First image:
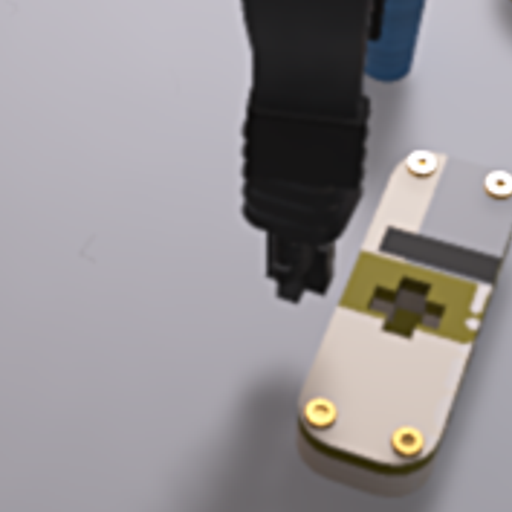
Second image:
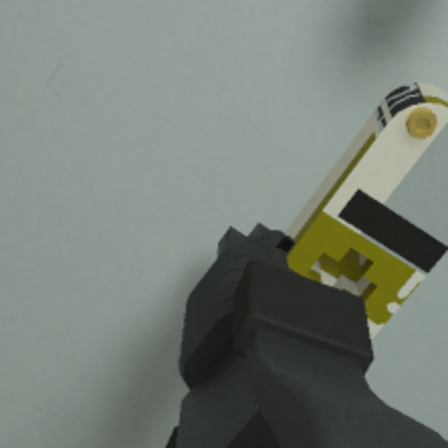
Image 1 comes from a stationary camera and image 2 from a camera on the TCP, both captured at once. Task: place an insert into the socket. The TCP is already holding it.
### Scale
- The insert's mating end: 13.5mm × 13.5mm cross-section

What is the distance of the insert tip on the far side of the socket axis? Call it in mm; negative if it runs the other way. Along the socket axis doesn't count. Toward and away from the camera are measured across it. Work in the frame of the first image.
1.4
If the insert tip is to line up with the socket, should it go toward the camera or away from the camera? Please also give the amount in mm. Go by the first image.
Toward, 1.4 mm
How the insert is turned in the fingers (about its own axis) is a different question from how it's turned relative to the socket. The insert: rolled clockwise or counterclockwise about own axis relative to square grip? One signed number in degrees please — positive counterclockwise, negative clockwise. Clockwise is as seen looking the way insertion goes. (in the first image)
-14
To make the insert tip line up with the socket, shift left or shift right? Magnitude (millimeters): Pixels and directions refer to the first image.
Right, 23.0 mm
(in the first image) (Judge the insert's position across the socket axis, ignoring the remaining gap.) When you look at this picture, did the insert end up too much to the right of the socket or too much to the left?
left
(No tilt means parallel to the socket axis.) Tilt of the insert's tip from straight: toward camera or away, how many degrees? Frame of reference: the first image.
Toward, 2°
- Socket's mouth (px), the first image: [406, 307]
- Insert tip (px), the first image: [299, 279]
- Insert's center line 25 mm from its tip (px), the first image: [302, 201]
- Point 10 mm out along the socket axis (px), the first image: [411, 279]
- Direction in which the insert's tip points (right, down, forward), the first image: [0.06, 0.63, 0.77]
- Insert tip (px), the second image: [249, 250]
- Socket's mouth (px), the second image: [342, 280]
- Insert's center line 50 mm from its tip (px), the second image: [248, 366]
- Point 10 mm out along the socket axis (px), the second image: [345, 301]
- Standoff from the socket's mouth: 3.7 mm
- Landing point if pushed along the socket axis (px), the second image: [249, 242]
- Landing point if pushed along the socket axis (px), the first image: [298, 289]
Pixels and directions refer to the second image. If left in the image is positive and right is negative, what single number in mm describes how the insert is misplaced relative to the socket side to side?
+20.1 mm
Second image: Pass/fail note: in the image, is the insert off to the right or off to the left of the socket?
Off to the left
